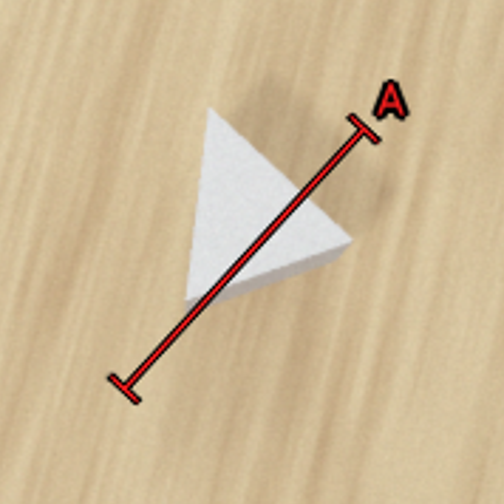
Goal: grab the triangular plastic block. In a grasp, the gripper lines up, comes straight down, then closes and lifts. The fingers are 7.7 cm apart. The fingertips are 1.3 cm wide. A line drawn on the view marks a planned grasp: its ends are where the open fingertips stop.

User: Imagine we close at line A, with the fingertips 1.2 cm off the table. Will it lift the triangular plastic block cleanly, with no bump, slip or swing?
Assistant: Yes
